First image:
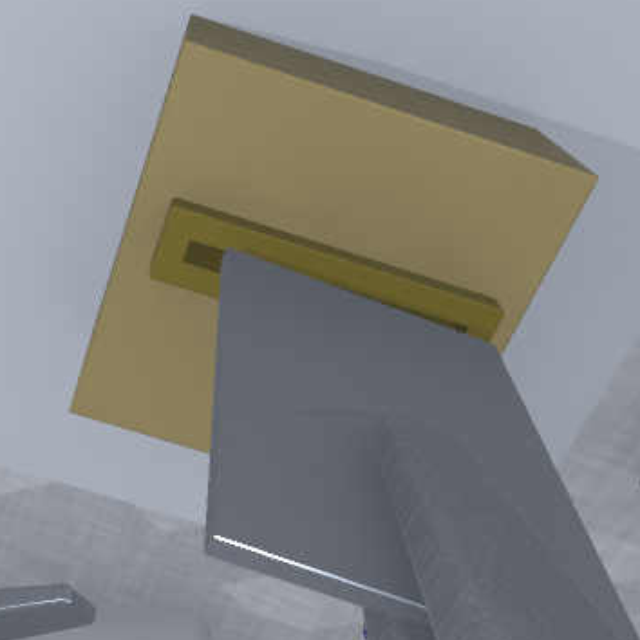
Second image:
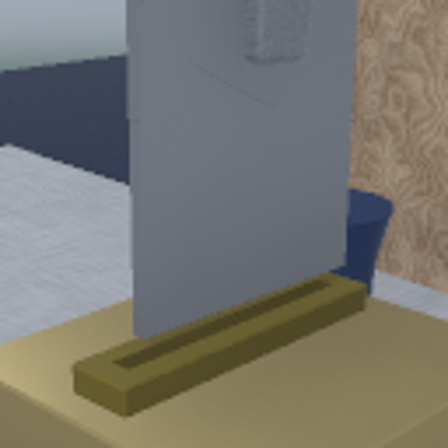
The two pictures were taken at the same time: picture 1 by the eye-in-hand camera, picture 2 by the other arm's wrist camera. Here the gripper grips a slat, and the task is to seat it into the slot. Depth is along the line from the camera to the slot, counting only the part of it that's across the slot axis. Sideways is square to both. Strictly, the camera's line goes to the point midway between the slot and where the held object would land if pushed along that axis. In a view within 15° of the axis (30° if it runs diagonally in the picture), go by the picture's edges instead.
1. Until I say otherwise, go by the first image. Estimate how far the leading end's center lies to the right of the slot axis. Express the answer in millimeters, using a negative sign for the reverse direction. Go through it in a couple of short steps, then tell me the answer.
Leading end at (359, 302), slot at (326, 294)
Gap along the axis ≈ 2.4 mm
Pushed straight in, it lands at (357, 297)
Its miss has a component of 29.4 px to the right
Scale that way ≈ 5.87 px/mm
Offset = 29.4 / 5.87 = 5.0 mm
Answer: 5.0
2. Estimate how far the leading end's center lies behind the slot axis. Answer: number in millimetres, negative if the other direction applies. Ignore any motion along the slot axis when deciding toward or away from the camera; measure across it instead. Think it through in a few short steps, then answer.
The first image: leading end at (359, 302), slot at (326, 294)
The second image: leading end at (247, 297), slot at (232, 320)
Let g be the gap along the axis, d the offset away from the first image's camera, and s the offset to the right in the first image
s ≈ 5.0 mm
In the first image it looks 2.8 mm out along the axis: 0.41 g + 0.91 d - 0.03 s = 2.8
In the second image it looks 4.0 mm out along the axis: 0.92 g - 0.06 d + 0.39 s = 4.0
Solving: g = 2.4 mm, d = 2.2 mm
Answer: 2.2
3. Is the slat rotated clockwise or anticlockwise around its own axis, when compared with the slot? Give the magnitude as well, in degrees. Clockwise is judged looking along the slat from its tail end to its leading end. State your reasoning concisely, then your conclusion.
Across its leading end, its midline runs from (224, 253) to (490, 350)
Matched to the slot, that would run from (222, 259) to (494, 345)
So it's rolled about 3° clockwise
Answer: clockwise, 3°
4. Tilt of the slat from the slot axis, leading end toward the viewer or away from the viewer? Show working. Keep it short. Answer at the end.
If it were straight, the slat would be seen about 25° from end-on
It's seen about 27° from end-on
Its tail end leans 27 - 25 = 2° away from the viewer, so its leading end points toward the viewer
Answer: toward
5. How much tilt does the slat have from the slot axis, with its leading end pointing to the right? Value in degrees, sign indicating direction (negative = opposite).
2
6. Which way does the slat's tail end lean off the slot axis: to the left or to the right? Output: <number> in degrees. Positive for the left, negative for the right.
2
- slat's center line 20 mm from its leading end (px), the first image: (373, 360)
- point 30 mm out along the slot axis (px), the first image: (347, 375)
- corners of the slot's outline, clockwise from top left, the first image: (189, 239), (468, 327), (457, 348), (182, 261)
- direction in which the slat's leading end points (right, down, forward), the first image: [0.09, -0.48, 0.87]
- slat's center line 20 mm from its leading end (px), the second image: (249, 194)
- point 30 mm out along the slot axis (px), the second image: (228, 158)
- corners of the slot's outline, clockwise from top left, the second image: (111, 362), (317, 279), (334, 284), (128, 370)
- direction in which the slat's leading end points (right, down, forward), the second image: [-0.03, 0.94, 0.33]
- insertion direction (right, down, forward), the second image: [0.00, 0.96, 0.29]
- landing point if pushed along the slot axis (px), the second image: (247, 309)
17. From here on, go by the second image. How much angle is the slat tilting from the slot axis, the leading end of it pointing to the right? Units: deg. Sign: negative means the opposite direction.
-2
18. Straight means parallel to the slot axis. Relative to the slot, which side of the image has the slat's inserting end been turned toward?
Left
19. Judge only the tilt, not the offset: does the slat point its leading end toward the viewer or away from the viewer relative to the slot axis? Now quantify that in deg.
away, 2°
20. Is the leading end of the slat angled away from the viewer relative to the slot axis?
yes
